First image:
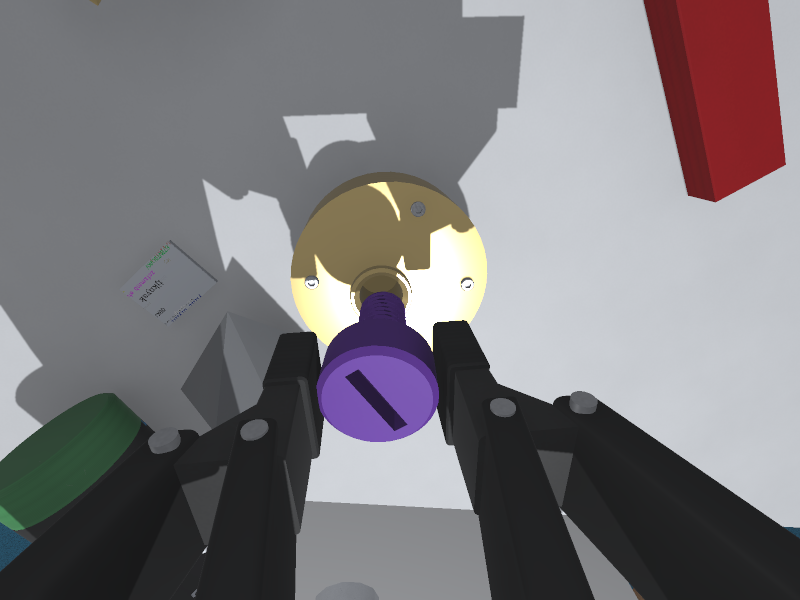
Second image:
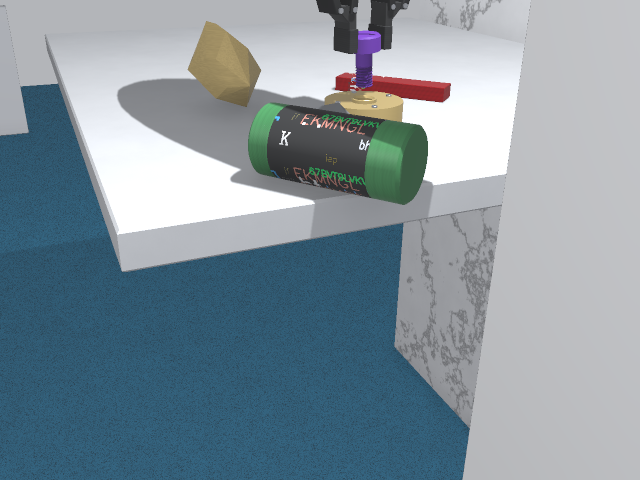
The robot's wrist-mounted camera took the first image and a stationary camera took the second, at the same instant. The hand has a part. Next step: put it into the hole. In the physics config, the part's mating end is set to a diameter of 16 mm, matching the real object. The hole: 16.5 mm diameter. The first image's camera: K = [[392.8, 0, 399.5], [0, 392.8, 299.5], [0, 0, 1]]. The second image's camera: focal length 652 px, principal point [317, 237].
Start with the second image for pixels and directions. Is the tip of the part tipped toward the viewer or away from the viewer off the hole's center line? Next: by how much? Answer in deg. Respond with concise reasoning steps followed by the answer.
If it were straight, the part would be seen about 78° from end-on
It's seen about 74° from end-on
Its rear end leans 78 - 74 = 4° toward the viewer, so its tip points away from the viewer
Answer: away, 4°
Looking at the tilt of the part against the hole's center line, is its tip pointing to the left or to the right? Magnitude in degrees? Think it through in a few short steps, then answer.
Tip at [364, 85]
30 mm back along its center line: [363, 52]
If it were straight, that would be at [365, 52]
The difference has a component of 1.6 px to the left
At about 1.11 px/mm, that's 1.6 / 1.11 = 1.4 mm
Its rear end leans asin(1.4 / 30) = 3° that way, so its tip points to the right
Answer: right, 3°
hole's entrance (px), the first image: [381, 297]
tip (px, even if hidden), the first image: [383, 310]
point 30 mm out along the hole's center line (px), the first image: [386, 339]
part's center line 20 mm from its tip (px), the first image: [381, 342]
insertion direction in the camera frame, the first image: [-0.09, -0.43, 0.90]
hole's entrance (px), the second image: [363, 97]
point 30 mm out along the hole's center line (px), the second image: [365, 64]
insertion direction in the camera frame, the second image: [-0.01, 0.90, 0.43]
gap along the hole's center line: 11.4 mm
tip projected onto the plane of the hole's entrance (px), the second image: [363, 97]
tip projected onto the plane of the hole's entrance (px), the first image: [381, 297]
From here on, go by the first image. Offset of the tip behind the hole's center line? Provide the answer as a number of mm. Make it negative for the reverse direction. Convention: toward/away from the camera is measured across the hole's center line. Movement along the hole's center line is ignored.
-0.2
